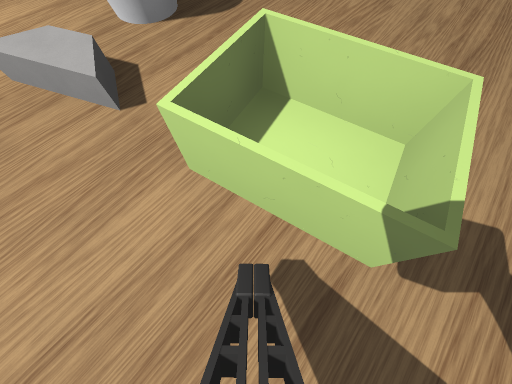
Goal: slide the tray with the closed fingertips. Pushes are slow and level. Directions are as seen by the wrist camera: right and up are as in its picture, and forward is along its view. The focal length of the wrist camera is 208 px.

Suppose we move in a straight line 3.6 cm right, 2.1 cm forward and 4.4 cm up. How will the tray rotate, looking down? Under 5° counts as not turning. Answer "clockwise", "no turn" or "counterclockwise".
counterclockwise
